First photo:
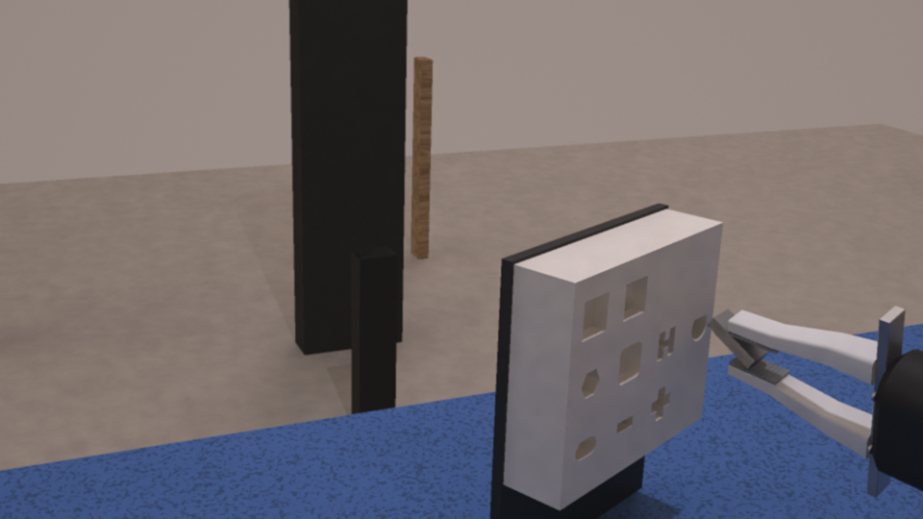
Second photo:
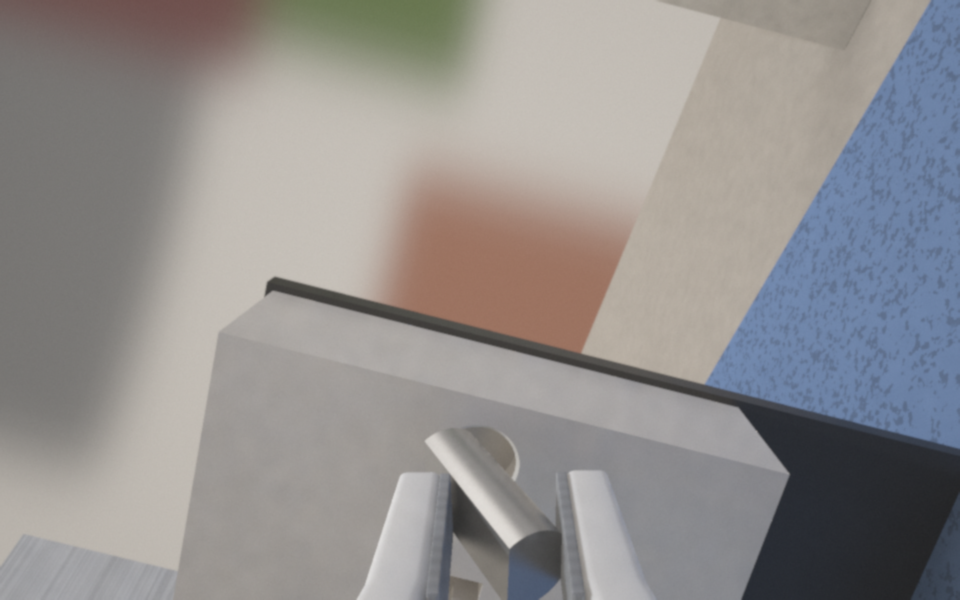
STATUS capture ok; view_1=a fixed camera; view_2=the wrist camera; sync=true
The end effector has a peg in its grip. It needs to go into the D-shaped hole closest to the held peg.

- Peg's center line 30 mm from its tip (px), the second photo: (522, 558)
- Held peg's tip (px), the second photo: (445, 461)
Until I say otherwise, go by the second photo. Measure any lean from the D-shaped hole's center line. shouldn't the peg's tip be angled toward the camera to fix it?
no
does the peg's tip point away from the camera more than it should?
no
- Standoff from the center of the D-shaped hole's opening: 9.1 mm
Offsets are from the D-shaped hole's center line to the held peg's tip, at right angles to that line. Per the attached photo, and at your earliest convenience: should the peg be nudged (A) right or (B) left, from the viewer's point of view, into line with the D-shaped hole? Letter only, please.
A
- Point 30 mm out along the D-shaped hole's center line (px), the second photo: (470, 541)
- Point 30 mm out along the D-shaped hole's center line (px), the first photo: (747, 340)
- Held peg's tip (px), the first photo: (717, 317)
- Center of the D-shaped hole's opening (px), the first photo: (699, 326)
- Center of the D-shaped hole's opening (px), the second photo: (477, 463)
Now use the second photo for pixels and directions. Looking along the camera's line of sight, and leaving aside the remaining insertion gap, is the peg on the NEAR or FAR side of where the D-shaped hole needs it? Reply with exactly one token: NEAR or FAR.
NEAR
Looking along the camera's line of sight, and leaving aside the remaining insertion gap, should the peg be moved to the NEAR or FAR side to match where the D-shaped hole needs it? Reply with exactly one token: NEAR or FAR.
FAR
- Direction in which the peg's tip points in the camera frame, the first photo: [-0.60, -0.70, 0.38]
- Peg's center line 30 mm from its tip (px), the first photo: (755, 356)
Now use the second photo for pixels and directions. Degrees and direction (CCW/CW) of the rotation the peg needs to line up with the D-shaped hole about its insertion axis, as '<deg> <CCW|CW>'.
15 CW
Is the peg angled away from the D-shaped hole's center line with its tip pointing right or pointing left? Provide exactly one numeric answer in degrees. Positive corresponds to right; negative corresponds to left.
-31
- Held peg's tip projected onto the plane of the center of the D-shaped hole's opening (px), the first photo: (703, 313)
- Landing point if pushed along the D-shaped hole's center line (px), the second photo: (448, 442)
